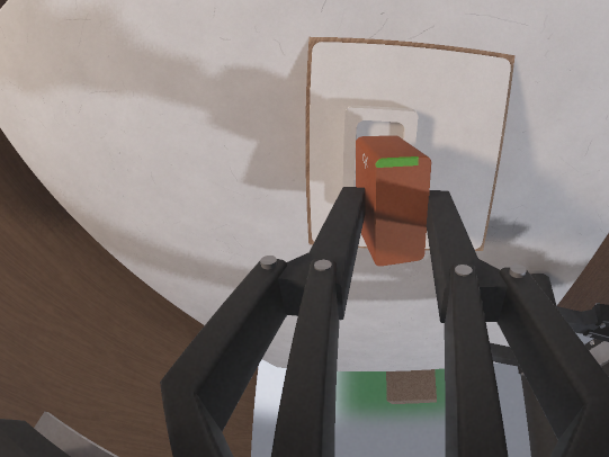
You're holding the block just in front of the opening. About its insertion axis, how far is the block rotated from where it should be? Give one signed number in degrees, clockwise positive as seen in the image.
-2°

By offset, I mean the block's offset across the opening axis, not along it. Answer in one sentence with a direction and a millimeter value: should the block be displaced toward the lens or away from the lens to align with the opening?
It should be displaced 1.8 mm toward the lens.

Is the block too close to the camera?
No.

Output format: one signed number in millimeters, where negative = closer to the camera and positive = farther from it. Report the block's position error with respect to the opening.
1.8

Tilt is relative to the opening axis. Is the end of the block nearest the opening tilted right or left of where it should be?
left
